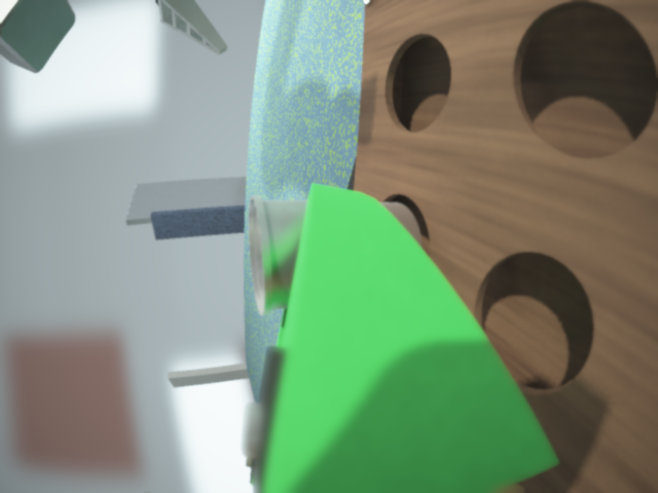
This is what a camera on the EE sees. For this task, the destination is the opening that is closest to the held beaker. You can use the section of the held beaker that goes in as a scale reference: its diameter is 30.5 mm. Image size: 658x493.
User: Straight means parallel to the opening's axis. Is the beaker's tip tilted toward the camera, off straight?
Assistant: Yes.
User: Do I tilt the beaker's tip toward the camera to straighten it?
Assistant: No.
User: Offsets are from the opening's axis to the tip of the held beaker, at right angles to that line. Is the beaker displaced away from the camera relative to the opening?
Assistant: No
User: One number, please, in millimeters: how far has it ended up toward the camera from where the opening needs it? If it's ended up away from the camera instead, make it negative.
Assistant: +6.2 mm
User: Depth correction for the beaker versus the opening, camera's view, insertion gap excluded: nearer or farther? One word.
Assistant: farther
